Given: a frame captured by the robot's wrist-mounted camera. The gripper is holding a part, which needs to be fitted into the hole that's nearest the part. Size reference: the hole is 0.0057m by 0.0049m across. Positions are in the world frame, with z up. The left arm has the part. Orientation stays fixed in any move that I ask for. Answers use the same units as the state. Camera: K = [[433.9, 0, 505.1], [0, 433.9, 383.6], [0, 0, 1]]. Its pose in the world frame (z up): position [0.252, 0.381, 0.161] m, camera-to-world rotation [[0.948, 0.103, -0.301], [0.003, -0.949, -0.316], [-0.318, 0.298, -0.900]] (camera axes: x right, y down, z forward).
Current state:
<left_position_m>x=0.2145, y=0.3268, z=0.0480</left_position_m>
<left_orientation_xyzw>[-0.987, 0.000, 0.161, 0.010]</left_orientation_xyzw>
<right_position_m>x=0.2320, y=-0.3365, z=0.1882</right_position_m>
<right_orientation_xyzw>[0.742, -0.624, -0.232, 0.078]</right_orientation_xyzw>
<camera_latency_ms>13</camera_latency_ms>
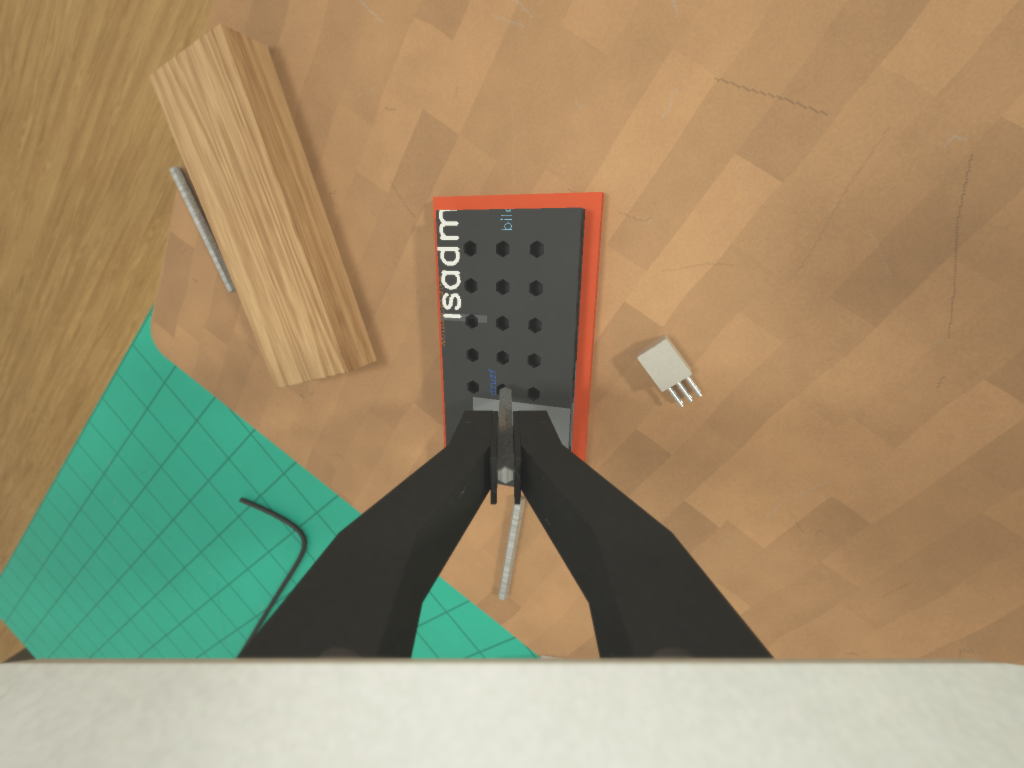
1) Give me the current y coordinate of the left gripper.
0.3268 m
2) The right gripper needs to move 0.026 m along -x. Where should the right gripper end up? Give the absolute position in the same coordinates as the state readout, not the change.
x=0.2060, y=-0.3365, z=0.1882
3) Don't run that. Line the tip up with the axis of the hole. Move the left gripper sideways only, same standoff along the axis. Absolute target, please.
x=0.2122, y=0.3263, z=0.0480
